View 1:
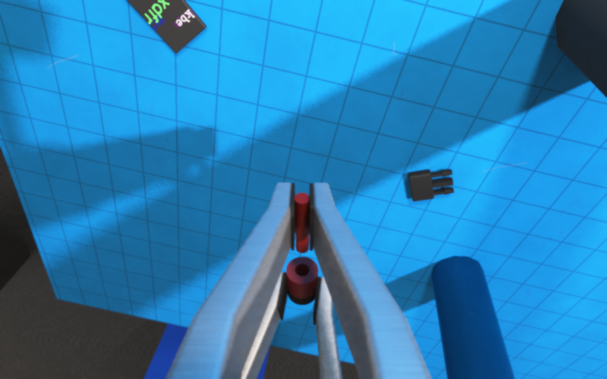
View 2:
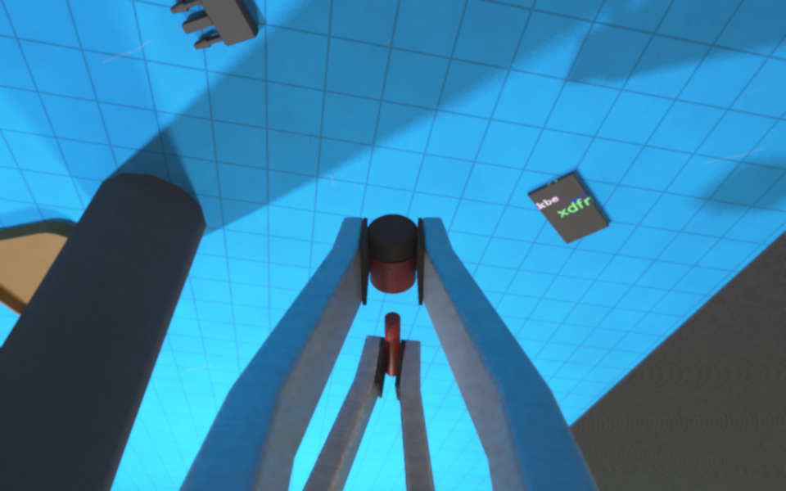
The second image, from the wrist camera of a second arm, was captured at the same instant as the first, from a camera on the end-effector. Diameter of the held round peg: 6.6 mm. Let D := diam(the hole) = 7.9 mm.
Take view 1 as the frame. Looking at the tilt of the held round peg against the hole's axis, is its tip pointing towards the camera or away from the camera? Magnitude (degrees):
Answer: 0°

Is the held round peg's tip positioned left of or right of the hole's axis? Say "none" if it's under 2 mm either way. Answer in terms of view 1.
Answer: none

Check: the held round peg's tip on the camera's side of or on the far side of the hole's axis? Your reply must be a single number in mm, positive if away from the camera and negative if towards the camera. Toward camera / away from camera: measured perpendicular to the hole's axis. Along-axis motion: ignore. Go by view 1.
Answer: -1.5

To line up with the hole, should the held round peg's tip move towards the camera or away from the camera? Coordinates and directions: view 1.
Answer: away
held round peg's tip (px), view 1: (302, 247)
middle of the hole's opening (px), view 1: (302, 269)
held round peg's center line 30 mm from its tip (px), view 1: (302, 208)
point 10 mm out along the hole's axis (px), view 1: (302, 259)
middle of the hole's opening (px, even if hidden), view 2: (393, 276)
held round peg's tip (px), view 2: (392, 318)
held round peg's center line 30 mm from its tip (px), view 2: (392, 361)
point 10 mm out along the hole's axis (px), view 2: (393, 294)
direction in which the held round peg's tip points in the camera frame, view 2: [0.00, -0.74, -0.67]
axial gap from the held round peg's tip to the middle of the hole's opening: 22.3 mm
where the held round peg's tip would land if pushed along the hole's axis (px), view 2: (392, 279)
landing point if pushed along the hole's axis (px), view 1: (302, 272)
